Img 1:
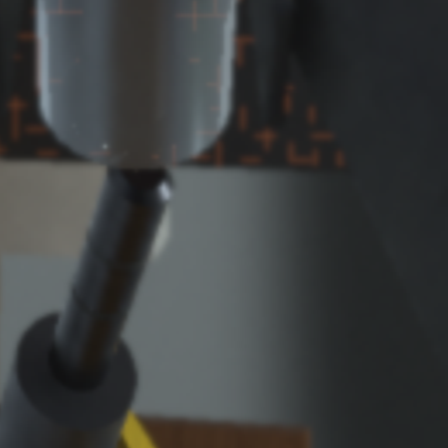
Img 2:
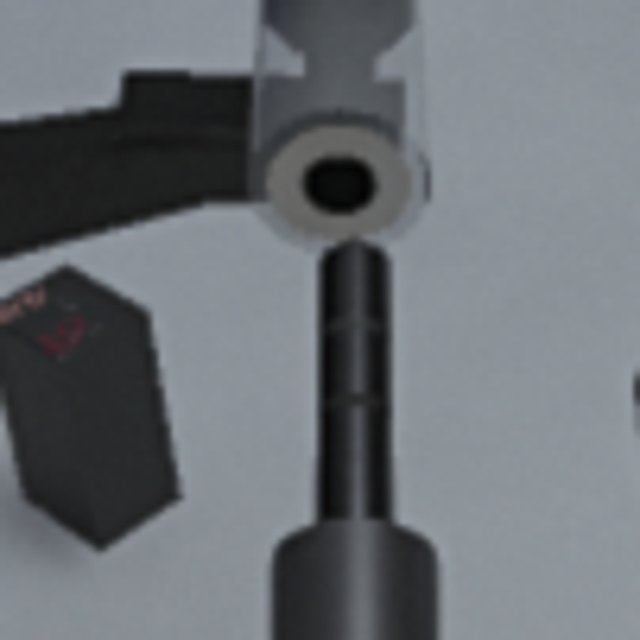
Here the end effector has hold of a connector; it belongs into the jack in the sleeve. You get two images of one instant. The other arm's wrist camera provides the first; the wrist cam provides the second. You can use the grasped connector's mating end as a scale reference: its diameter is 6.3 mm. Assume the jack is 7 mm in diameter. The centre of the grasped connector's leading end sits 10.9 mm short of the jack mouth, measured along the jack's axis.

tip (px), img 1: [142, 170]
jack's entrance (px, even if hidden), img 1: [134, 94]
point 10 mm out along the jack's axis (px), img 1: [133, 174]
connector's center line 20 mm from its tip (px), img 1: [96, 307]
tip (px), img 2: [354, 255]
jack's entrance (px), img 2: [339, 185]
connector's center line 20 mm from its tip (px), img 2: [354, 451]
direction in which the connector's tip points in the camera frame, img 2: [0.00, -0.84, 0.54]
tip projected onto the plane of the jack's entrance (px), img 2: [354, 177]
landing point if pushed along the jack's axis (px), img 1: [144, 83]
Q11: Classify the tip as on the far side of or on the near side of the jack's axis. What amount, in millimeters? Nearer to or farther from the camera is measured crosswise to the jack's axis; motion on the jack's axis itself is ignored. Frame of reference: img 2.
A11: 0.8 mm to the near side
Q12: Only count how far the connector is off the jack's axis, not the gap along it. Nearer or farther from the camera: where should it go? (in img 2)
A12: farther
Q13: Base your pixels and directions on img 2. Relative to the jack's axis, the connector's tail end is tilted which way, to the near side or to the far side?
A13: far side
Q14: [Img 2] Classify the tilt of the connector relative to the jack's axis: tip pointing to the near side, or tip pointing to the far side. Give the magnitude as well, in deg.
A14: 12° to the near side
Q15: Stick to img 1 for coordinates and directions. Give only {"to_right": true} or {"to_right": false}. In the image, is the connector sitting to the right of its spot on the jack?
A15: {"to_right": true}
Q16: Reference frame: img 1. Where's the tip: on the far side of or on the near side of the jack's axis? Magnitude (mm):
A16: 1.3 mm to the far side
